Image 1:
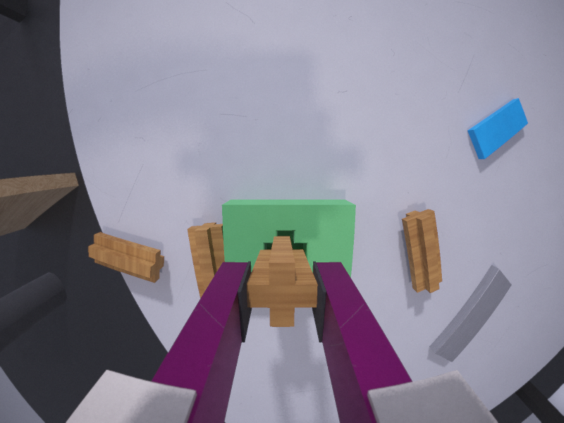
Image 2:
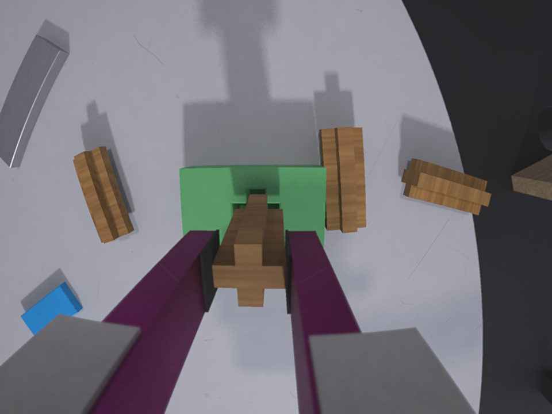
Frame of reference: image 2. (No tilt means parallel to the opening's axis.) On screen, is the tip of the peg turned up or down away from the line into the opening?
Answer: up
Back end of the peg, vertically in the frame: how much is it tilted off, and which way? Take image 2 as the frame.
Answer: 6°, down
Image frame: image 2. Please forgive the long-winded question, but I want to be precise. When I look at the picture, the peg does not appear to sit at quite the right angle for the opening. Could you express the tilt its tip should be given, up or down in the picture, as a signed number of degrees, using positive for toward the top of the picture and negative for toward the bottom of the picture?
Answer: -6°
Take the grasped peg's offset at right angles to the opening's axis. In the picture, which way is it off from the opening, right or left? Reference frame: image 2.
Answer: right
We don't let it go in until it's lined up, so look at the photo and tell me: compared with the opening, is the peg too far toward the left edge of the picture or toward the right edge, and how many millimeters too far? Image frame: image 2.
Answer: Toward the right edge, 2.8 mm
